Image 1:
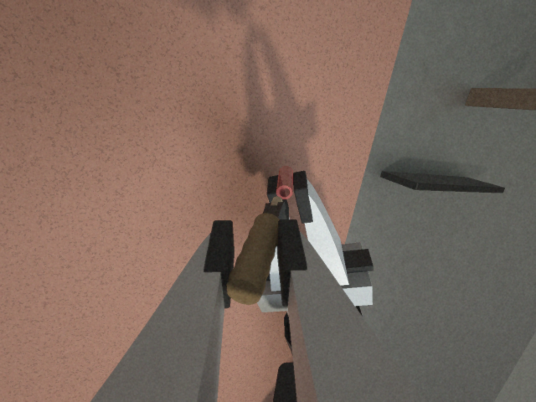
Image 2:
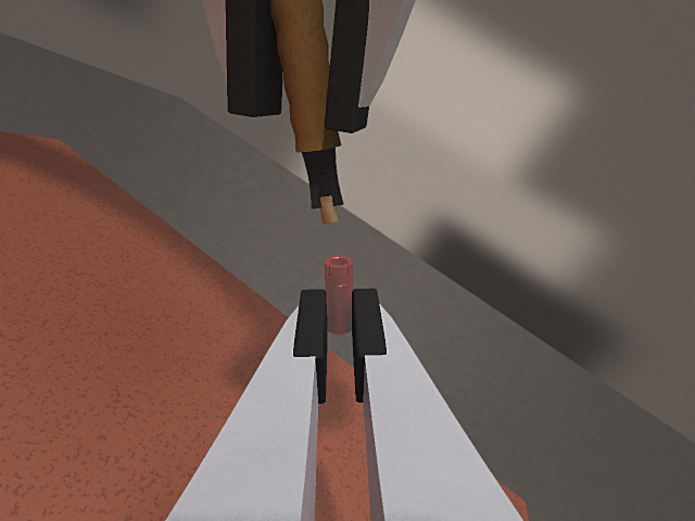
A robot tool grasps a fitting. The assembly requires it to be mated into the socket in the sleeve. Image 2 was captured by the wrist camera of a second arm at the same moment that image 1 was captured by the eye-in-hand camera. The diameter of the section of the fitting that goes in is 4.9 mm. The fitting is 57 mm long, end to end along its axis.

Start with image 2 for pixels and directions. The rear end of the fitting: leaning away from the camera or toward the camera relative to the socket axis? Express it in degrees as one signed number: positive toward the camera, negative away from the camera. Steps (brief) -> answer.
If it were straight, the fitting would be seen about 72° from end-on
It's seen about 75° from end-on
Its rear end leans 75 - 72 = 3° away from the camera, so its tip points toward the camera
Answer: -3
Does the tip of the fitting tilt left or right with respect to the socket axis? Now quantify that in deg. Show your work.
Tip at [330, 221]
50 mm back along its center line: [299, 24]
If it were straight, that would be at [325, 20]
The difference has a component of 26.3 px left
At about 4.18 px/mm, that's 26.3 / 4.18 = 6.3 mm
Its rear end leans asin(6.3 / 50) = 7° that way, so its tip points right
Answer: 7 degrees right
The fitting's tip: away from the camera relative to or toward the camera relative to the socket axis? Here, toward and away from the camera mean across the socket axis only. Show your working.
Image 2: tip at [330, 221], socket at [338, 261]
Image 1: tip at [277, 200], socket at [284, 192]
Let g be the gap along the axis, d the offset away from image 2's camera, and s the offset to the right in image 2
s ≈ -2.3 mm
In image 2 it looks 11.8 mm out along the axis: 0.91 g + 0.42 d = 11.8
In image 1 it looks 4.1 mm out along the axis: 0.51 g - 0.82 d - 0.24 s = 4.1
Solving: g = 11.6 mm, d = 2.9 mm
Answer: Away
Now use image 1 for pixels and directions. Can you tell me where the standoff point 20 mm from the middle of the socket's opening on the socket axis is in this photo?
[282, 214]
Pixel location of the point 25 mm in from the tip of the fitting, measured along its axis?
[265, 231]
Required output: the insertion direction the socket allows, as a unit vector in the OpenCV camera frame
[0.09, -0.54, 0.84]
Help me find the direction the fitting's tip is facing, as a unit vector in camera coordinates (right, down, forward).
[0.22, -0.52, 0.83]
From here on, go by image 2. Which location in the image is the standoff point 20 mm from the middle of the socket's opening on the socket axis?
[337, 196]
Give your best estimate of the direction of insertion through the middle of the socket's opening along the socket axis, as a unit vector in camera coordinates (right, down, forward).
[0.00, 0.91, 0.42]
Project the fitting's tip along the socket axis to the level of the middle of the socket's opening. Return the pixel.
[331, 257]
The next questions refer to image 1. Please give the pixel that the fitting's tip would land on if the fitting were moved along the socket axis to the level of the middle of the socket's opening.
[279, 188]
